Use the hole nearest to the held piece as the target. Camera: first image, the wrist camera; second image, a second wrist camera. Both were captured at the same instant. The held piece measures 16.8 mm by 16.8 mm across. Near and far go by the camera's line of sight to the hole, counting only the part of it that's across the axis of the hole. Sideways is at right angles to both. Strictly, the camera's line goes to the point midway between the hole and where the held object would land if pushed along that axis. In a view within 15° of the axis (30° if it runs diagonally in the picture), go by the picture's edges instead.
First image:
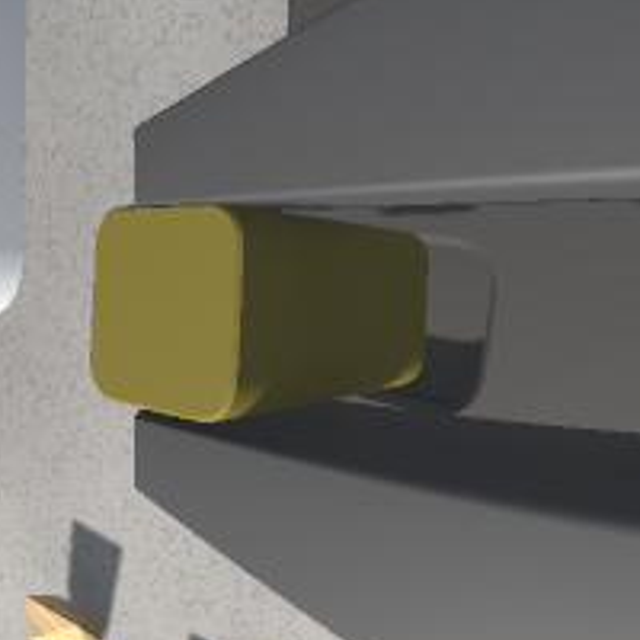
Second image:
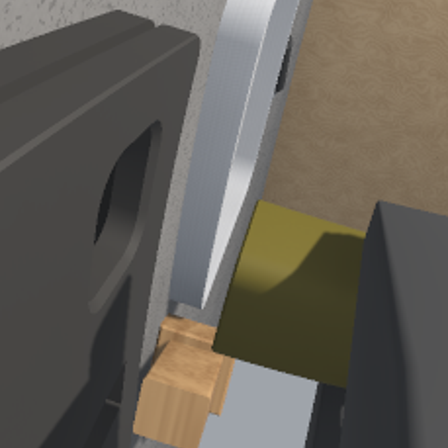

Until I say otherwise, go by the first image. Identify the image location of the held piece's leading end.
(361, 305)

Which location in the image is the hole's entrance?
(410, 321)

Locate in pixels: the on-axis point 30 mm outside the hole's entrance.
(277, 340)

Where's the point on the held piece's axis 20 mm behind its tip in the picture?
(252, 307)

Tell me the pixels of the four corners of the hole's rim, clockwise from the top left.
(352, 235), (492, 250), (469, 415), (335, 382)

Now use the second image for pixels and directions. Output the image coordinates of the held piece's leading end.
(233, 274)

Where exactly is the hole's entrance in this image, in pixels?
(126, 214)

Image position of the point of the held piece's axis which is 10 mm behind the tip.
(307, 296)

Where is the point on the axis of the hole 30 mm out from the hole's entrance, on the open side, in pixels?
(348, 282)

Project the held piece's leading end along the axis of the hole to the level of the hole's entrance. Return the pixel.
(121, 236)

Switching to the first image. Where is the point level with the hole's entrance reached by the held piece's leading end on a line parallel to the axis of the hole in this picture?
(418, 300)

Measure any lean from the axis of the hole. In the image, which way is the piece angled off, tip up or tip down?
Tip down

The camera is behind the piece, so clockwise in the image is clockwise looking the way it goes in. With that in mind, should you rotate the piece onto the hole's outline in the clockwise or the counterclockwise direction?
Rotate it in the clockwise direction.

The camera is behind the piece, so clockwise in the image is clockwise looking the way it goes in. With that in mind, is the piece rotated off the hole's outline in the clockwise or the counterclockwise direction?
It's rotated off in the counterclockwise direction.

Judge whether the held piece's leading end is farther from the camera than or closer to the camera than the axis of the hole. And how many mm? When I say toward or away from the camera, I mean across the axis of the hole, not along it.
1.6 mm closer
